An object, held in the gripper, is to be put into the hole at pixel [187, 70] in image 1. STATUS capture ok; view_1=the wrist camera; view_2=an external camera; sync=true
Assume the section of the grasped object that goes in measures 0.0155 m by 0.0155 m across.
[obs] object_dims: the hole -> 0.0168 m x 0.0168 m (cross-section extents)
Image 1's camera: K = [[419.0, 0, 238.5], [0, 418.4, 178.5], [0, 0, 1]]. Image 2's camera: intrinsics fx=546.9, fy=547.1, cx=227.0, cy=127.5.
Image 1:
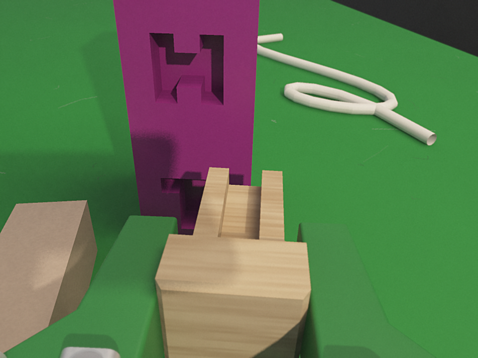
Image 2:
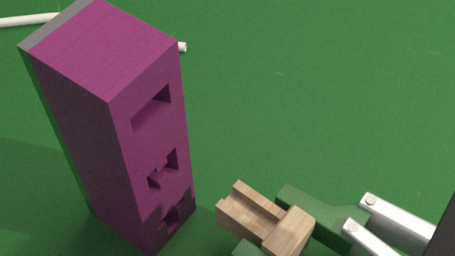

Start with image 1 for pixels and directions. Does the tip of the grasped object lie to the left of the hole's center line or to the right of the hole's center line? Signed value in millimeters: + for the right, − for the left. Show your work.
Tip at [244, 198], hole at [187, 70]
Gap along the axis ≈ 19.7 mm
Pushed straight in, it lands at [246, 155]
Its miss has a component of 72.6 px to the right
Scale that way ≈ 4.03 px/mm
Offset = 72.6 / 4.03 = 18.0 mm
Answer: 18.0
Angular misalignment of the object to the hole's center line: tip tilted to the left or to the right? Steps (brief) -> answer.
Tip at [244, 198]
30 mm back along its center line: [233, 306]
If it were straight, that would be at [240, 305]
The difference has a component of 5.7 px to the left
At about 6.09 px/mm, that's 5.7 / 6.09 = 0.9 mm
Its tail end leans asin(0.9 / 30) = 2° that way, so its tip points to the right
Answer: right
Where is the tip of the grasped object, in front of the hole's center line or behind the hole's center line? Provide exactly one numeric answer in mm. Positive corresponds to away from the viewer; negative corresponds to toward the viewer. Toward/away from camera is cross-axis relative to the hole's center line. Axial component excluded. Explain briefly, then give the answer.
Image 1: tip at [244, 198], hole at [187, 70]
Image 2: tip at [227, 201], hole at [163, 173]
Let g be the gap along the axis, d the offset away from image 1's camera, and s the offset to the right in image 1
s ≈ 18.0 mm
In image 1 it looks 20.1 mm out along the axis: 0.34 g + 0.91 d - 0.24 s = 20.1
In image 2 it looks 28.6 mm out along the axis: 0.91 g + 0.35 d + 0.22 s = 28.6
Solving: g = 19.6 mm, d = 19.5 mm
Answer: 19.5
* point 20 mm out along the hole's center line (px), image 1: [173, 103]
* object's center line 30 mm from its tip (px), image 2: [285, 242]
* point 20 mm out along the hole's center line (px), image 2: [204, 200]
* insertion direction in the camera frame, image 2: [-0.80, -0.47, 0.36]
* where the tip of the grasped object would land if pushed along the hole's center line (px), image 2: [190, 177]
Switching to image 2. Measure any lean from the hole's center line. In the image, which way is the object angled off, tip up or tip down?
Tip up
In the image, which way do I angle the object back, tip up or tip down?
Tip down
